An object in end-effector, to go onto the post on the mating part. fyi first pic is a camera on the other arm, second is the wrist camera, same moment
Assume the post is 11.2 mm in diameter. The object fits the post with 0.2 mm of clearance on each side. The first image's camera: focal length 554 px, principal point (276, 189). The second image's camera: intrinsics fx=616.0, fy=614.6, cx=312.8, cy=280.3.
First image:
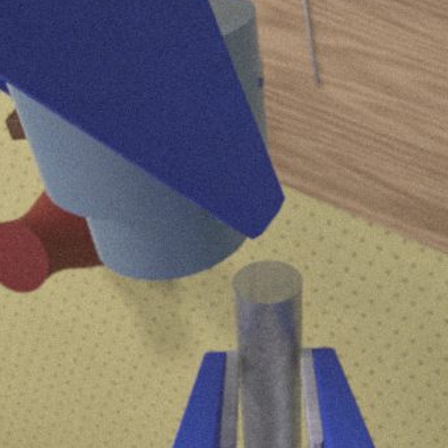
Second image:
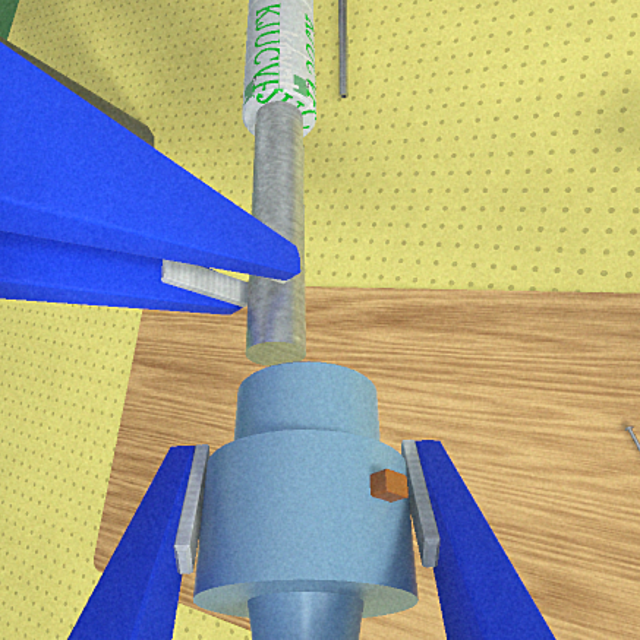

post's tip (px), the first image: (267, 280)
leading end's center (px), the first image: (175, 229)
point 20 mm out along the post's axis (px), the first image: (264, 167)
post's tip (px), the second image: (275, 354)
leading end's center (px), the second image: (307, 394)
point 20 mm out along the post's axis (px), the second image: (274, 463)
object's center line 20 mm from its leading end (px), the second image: (306, 525)
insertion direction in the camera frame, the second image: [-0.02, -0.86, 0.51]
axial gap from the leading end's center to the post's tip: 12.4 mm
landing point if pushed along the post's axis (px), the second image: (306, 324)
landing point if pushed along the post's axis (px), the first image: (183, 298)
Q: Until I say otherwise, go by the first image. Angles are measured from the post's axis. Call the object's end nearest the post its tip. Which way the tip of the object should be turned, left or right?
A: It should be turned to the left.
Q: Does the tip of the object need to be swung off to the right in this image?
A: No.
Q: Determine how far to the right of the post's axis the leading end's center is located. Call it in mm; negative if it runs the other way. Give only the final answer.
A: -13.1
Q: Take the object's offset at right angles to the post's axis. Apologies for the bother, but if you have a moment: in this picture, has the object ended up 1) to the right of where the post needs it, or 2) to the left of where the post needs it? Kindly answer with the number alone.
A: 2
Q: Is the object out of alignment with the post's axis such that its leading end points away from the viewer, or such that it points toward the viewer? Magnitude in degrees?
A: 4.5 degrees away
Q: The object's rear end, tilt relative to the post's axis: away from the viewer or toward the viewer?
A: toward
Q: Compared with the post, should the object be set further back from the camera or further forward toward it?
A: Further back
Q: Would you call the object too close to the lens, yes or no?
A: Yes
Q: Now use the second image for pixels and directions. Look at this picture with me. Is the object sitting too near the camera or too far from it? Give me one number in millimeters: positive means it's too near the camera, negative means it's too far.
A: +12.2 mm
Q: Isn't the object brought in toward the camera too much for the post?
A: Yes
